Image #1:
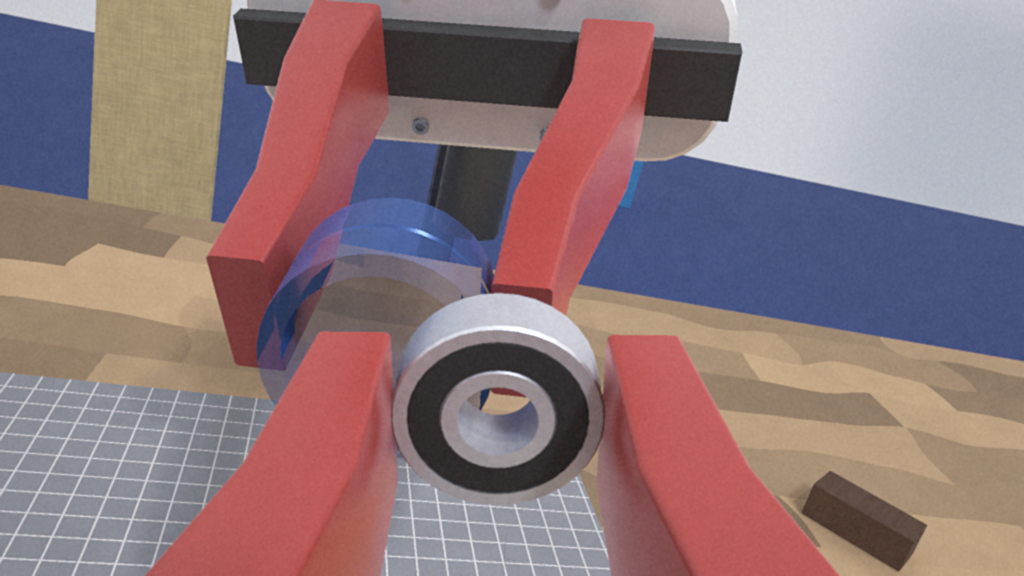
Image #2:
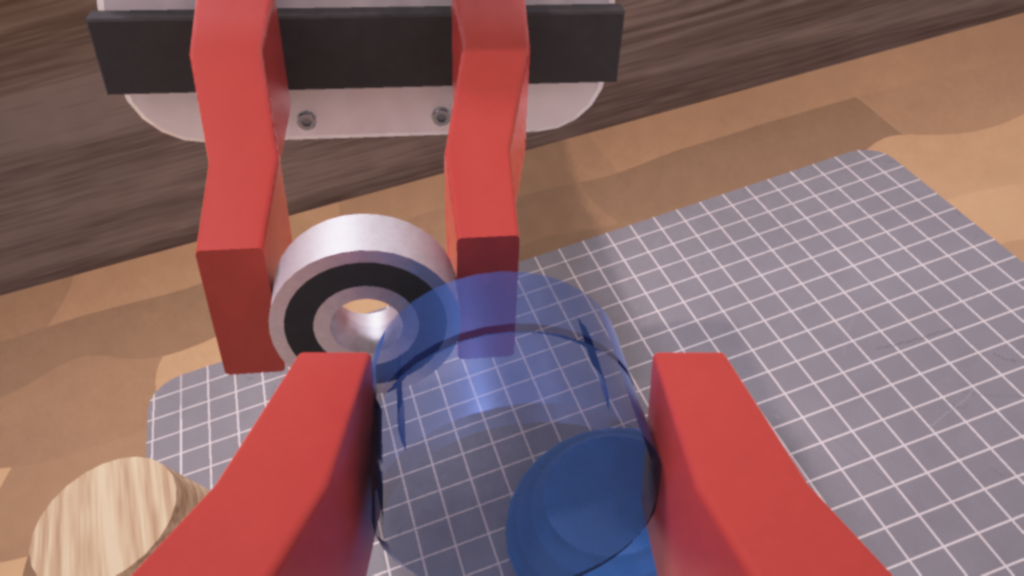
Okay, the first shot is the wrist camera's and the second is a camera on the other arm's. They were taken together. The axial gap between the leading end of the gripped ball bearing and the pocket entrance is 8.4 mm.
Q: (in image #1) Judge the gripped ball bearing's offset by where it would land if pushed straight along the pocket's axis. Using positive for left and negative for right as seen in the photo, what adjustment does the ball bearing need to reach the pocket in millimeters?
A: +17.0 mm

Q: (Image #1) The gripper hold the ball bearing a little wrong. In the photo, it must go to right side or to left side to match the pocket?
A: Left side

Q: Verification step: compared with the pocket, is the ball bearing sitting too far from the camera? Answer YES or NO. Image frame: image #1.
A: NO

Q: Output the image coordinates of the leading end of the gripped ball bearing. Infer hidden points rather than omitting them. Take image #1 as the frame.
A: (498, 383)

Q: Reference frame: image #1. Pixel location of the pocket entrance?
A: (376, 363)

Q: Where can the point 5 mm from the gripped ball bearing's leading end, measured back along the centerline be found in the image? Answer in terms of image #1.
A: (498, 404)

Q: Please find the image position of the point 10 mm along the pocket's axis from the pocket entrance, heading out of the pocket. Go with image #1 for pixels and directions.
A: (365, 402)

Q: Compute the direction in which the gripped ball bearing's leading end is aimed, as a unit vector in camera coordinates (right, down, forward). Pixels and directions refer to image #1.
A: [-0.01, -0.43, 0.90]

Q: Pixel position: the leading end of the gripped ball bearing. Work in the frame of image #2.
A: (366, 327)

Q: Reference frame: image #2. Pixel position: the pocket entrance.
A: (496, 370)

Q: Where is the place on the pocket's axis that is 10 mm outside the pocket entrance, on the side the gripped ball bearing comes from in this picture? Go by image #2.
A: (488, 323)

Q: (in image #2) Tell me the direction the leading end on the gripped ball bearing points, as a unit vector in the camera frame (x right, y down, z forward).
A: [0.13, 0.62, -0.78]

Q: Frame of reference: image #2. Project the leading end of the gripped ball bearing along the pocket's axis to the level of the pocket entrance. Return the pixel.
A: (366, 368)

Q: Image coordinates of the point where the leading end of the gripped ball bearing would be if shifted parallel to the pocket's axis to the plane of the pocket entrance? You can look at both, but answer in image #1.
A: (498, 351)

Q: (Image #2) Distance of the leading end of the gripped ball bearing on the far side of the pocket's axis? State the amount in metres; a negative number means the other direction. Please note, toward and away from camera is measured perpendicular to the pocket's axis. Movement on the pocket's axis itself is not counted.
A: -0.0027

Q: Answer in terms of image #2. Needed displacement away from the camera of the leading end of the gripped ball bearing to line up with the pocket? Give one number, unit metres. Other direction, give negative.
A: 0.0027
